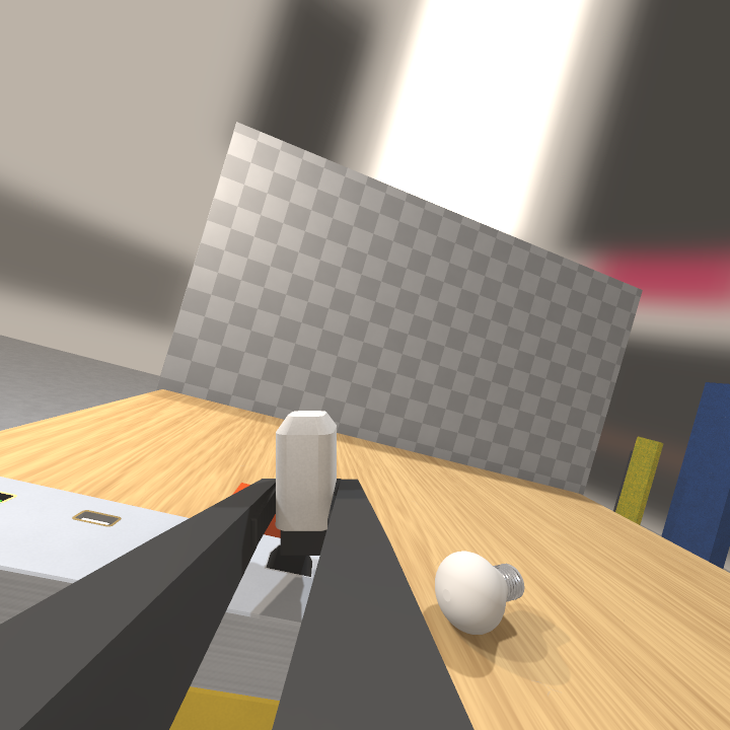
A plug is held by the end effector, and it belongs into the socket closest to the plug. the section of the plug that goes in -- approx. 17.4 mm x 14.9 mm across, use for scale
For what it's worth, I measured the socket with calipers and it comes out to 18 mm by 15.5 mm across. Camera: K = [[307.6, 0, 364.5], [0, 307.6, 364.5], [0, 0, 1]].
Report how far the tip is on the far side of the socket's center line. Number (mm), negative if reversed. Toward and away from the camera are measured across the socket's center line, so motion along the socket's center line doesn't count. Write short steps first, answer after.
Tip at (307, 544), socket at (291, 559)
Gap along the axis ≈ 10.8 mm
Pushed straight in, it lands at (299, 570)
Its miss has a component of 8.0 px toward the camera
Scale that way ≈ 1.67 px/mm
Offset = 8.0 / 1.67 = 4.8 mm
=> -4.8

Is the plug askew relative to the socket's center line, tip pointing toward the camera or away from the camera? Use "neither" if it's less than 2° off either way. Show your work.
If it were straight, the plug would be seen about 59° from end-on
It's seen about 59° from end-on
Its top leans 59 - 59 = 0°
=> neither

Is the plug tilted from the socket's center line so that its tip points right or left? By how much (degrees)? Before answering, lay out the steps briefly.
Tip at (307, 544)
50 mm back along its center line: (307, 419)
If it were straight, that would be at (342, 424)
The difference has a component of 34.9 px left
At about 2.51 px/mm, that's 34.9 / 2.51 = 13.9 mm
Its top leans asin(13.9 / 50) = 16° that way, so its tip points right
=> right, 16°
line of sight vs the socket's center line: 56°
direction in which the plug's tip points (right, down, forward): [-0.01, 1.00, 0.02]
